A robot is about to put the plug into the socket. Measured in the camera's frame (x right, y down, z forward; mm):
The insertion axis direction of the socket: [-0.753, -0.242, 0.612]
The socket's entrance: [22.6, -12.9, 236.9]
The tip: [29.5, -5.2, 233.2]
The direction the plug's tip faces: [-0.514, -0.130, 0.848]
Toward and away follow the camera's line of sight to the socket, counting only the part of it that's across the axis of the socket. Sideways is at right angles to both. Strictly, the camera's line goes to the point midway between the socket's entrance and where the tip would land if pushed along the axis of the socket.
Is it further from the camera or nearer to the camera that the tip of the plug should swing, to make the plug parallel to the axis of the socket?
Nearer
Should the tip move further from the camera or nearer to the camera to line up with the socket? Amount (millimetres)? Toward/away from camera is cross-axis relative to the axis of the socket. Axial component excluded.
Nearer, 2.2 mm
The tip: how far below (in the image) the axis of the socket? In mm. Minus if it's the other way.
5.4
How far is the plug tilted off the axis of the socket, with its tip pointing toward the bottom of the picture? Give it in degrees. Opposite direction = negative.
3.6
